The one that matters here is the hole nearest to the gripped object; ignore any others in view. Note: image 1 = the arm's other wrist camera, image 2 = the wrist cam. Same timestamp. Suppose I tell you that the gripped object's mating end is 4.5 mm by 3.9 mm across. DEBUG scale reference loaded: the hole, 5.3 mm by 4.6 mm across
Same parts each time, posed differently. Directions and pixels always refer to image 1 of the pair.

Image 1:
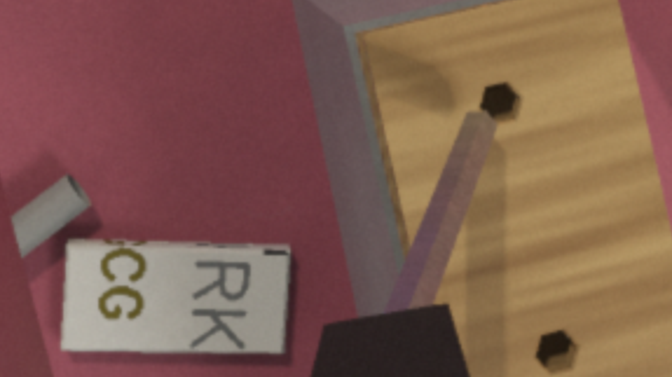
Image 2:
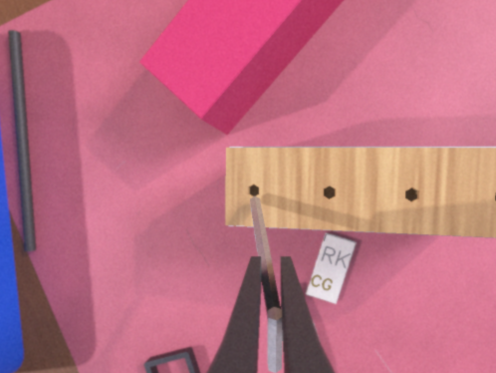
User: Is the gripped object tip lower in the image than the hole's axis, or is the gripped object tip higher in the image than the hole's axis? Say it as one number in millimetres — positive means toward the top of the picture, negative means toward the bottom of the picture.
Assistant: -3.2
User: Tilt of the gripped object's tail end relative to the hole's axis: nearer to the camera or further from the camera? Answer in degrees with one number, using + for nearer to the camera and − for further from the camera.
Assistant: 17
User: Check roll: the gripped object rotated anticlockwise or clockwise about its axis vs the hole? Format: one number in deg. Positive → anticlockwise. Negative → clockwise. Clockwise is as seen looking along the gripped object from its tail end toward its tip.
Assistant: 0

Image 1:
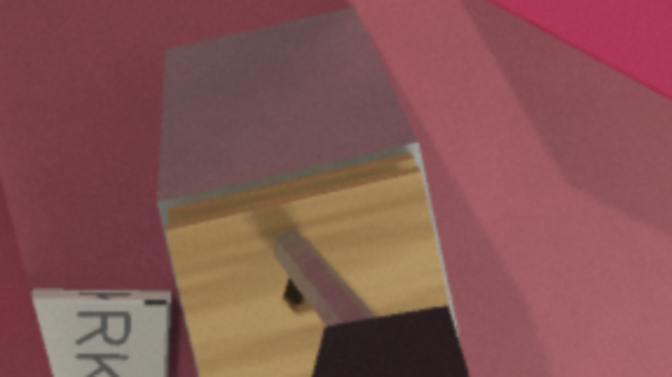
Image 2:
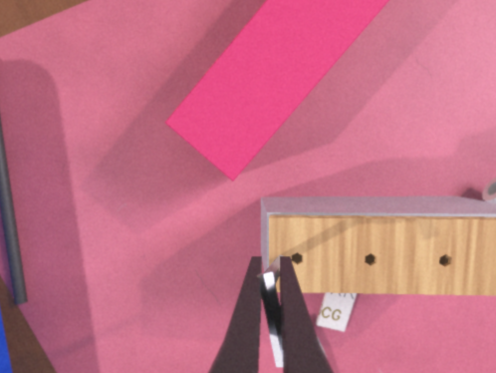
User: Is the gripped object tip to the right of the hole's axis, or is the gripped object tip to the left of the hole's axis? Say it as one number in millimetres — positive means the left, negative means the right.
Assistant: 0.7
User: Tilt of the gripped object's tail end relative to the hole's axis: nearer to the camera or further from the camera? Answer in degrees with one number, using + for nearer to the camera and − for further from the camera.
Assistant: 4
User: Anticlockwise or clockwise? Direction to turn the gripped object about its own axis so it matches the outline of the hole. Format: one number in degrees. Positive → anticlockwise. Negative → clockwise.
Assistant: -13
